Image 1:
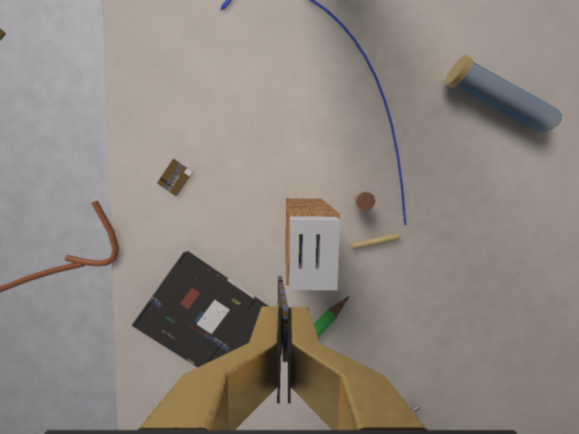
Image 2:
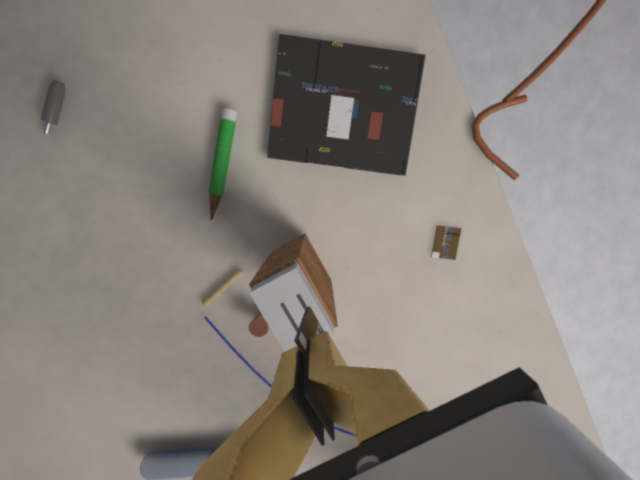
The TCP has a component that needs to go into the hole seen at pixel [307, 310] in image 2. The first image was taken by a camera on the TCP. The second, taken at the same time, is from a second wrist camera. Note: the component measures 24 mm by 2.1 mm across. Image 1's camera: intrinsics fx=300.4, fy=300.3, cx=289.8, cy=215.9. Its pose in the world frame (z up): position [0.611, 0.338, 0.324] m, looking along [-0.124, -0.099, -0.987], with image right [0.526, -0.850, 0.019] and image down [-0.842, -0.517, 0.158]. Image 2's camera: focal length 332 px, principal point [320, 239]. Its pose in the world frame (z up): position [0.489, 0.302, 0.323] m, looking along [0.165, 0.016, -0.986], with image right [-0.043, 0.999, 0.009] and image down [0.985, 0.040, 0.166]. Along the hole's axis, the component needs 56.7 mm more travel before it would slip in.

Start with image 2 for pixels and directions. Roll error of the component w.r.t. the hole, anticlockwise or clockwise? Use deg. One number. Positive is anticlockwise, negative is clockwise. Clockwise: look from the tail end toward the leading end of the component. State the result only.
0
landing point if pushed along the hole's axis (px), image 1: [280, 263]
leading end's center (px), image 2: [320, 329]
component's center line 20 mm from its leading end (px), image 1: [282, 319]
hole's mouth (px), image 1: [300, 251]
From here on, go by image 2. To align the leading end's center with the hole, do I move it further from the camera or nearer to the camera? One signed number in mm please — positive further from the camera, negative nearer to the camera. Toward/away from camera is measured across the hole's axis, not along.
13.9
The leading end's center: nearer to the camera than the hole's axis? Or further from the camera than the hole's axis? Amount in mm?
13.9 mm nearer
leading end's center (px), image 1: [279, 298]
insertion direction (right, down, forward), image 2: [-0.01, -0.17, 0.99]
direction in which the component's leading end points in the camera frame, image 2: [0.09, -0.16, 0.98]
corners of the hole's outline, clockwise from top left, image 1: [299, 234], [303, 234], [302, 268], [298, 268]
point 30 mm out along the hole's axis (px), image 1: [303, 265]
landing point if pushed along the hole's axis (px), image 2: [320, 289]
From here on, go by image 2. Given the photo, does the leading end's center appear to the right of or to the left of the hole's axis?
right
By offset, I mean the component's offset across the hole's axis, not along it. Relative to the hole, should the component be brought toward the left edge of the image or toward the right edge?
It should be brought toward the left edge.
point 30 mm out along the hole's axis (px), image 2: [305, 331]
